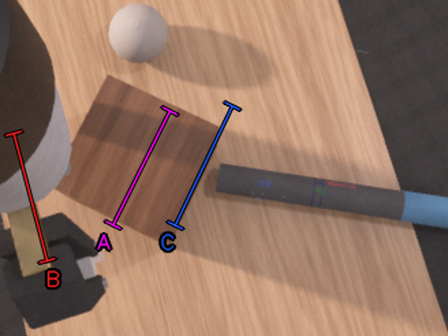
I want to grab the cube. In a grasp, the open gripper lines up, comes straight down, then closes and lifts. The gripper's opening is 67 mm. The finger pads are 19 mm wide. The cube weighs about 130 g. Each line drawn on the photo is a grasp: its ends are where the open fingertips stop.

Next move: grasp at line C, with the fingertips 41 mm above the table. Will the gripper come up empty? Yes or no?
Yes
